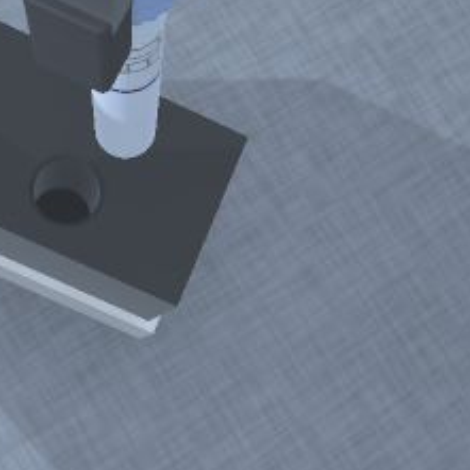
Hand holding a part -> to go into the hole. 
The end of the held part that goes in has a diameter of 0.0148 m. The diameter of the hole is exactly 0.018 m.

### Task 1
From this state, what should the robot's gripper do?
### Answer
Swing the part's upper end 7° to the right and 4° toward the bottom of the picture, pivoting on its bottom. Move the part 13 mm to the left and 10 mm toward the bottom of the picture. Then slide it straight in.
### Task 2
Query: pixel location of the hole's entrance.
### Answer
(67, 190)
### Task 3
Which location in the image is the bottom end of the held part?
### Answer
(125, 131)
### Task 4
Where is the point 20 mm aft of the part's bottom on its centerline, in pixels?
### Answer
(125, 99)
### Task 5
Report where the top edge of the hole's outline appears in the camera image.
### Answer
(68, 158)
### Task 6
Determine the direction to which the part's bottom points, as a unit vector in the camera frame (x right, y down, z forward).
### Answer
[-0.05, 0.27, 0.96]
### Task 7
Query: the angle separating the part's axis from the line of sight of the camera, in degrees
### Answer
21
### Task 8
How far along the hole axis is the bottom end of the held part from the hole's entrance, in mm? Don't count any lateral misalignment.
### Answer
Hard to tell when looking along the axis: about 13 to 38 mm. A side view would settle it.
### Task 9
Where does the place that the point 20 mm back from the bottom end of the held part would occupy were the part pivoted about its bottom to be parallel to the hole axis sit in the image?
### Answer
(136, 106)
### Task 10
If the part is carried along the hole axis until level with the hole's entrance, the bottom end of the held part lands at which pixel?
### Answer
(114, 157)
